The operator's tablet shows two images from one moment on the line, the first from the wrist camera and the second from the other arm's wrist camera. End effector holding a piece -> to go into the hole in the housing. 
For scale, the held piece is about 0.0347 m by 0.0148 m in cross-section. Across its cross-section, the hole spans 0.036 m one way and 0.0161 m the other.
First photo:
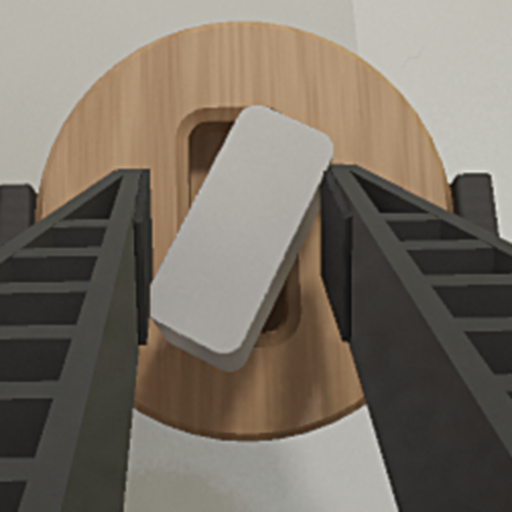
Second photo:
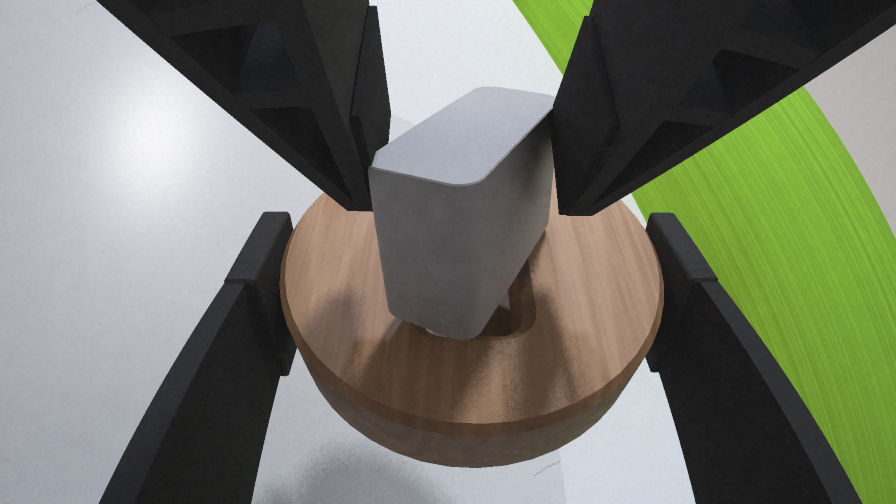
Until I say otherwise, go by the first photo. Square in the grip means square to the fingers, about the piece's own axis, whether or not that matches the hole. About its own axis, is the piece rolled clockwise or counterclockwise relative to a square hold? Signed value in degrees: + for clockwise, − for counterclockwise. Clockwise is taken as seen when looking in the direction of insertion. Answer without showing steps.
+28
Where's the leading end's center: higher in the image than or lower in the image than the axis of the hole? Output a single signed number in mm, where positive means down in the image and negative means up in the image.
+6.0
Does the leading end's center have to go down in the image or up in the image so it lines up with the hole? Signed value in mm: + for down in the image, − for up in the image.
-6.0
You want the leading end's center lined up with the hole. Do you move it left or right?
left
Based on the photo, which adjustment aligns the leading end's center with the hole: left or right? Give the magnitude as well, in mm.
1.1 mm left
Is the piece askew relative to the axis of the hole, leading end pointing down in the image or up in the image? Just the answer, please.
down
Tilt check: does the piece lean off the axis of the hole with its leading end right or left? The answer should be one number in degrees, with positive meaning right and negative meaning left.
+2
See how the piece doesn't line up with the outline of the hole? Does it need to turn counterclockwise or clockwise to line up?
counterclockwise
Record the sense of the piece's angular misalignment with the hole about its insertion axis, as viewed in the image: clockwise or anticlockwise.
clockwise
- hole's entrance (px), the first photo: [236, 223]
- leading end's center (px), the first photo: [244, 258]
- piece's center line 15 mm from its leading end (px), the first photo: [242, 237]
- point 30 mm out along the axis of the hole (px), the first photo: [239, 203]
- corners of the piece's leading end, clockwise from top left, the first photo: [250, 149], [330, 186], [238, 378], [154, 334]
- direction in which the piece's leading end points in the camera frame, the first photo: [0.09, 0.37, 0.93]
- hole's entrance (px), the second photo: [469, 245]
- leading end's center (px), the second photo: [477, 259]
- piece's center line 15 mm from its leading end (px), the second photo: [477, 177]
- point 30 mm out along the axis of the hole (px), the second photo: [476, 89]
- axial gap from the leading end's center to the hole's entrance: 2.7 mm
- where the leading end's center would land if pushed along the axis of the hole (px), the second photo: [476, 270]
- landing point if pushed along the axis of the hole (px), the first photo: [244, 259]
